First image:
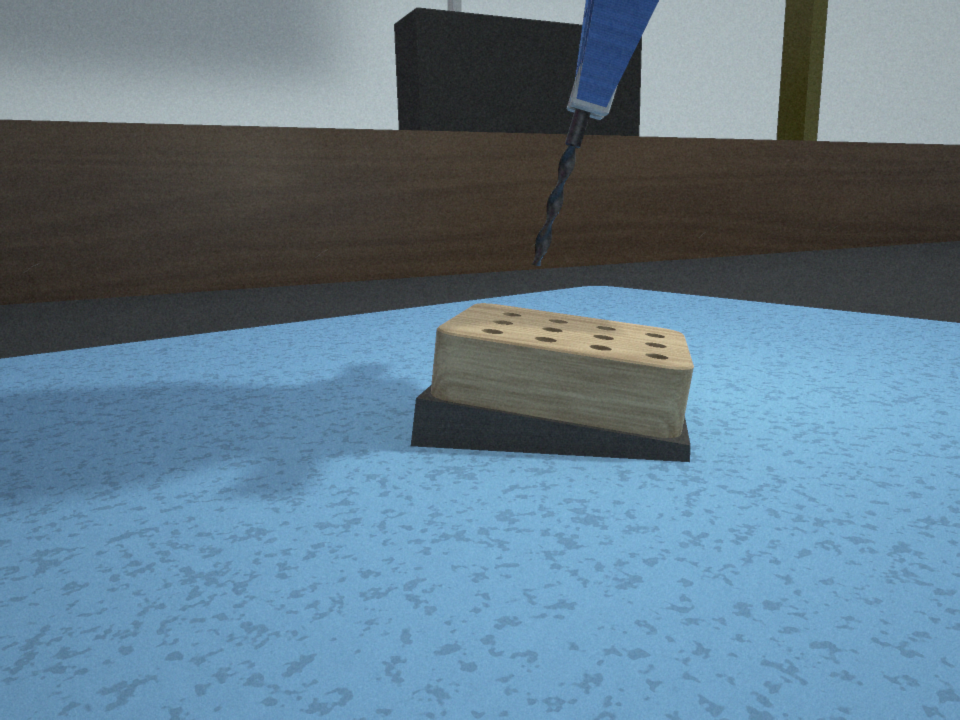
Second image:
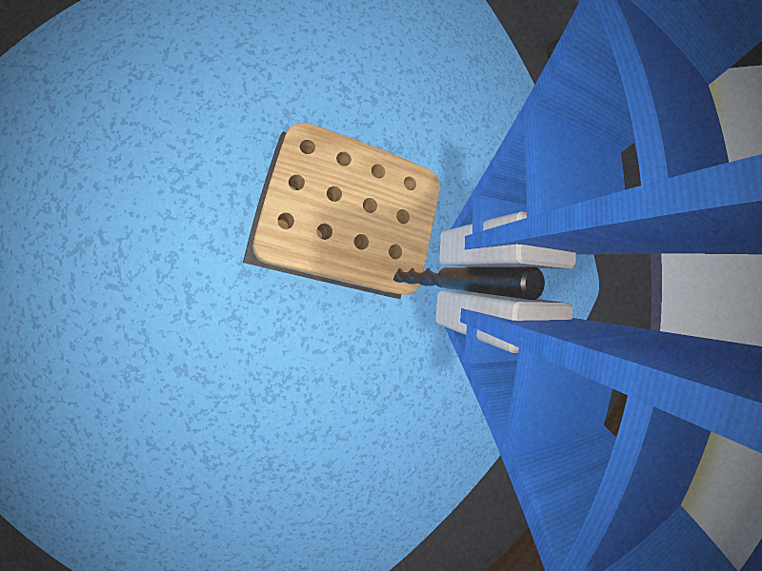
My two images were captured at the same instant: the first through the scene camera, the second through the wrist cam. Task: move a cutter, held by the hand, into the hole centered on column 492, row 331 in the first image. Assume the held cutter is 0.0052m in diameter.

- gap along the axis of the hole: 16 mm

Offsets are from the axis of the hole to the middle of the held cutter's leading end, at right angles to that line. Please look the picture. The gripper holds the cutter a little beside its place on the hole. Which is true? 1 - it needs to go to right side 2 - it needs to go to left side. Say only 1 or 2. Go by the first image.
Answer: 2

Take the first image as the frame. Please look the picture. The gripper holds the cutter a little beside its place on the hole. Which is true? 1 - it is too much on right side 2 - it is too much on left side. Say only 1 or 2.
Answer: 1
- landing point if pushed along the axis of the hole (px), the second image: [380, 274]
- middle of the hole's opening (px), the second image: [410, 183]
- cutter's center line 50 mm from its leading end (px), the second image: [465, 279]

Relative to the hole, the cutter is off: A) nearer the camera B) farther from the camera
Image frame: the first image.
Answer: B
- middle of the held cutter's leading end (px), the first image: [536, 265]
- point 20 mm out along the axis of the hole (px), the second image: [435, 171]

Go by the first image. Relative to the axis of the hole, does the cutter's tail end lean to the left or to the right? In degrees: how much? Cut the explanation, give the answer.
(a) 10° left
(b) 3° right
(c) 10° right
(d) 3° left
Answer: c

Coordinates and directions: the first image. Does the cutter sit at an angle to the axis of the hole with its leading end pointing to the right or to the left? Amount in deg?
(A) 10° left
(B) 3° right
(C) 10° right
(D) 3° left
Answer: A
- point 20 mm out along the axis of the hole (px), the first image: [500, 262]
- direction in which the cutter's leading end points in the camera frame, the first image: [-0.28, 0.93, 0.24]
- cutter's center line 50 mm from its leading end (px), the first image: [581, 114]
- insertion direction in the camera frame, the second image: [-0.39, -0.04, 0.92]
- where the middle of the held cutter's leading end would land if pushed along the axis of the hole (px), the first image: [530, 311]
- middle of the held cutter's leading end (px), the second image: [398, 275]

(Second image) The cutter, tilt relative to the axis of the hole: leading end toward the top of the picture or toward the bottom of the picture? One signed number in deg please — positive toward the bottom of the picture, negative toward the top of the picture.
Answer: +3
